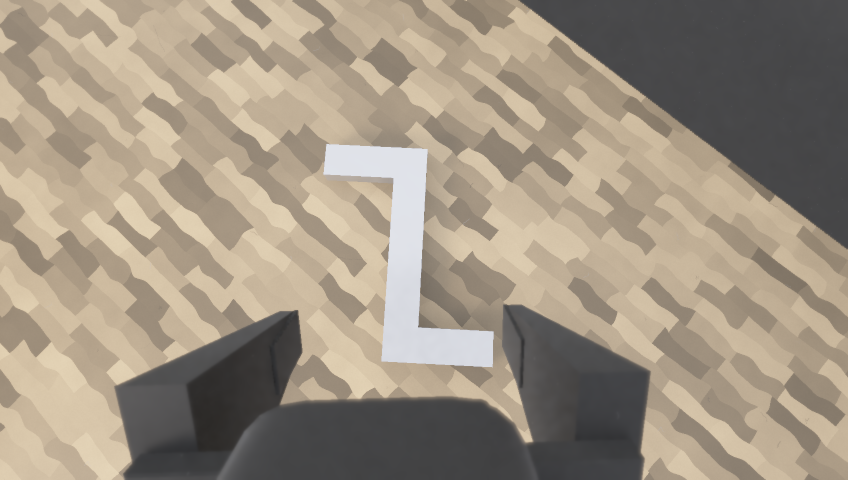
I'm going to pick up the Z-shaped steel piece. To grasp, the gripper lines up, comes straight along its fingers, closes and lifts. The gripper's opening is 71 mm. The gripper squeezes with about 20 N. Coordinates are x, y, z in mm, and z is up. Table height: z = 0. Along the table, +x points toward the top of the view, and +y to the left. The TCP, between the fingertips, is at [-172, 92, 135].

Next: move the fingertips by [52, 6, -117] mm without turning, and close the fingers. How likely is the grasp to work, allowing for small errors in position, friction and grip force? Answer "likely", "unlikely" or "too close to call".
too close to call

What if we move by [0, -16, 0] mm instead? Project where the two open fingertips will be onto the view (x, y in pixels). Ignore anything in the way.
[347, 331] and [548, 325]

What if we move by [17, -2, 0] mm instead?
[307, 282] and [505, 277]

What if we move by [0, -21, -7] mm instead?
[362, 330] and [555, 325]

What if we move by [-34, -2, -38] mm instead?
[325, 410] and [492, 405]
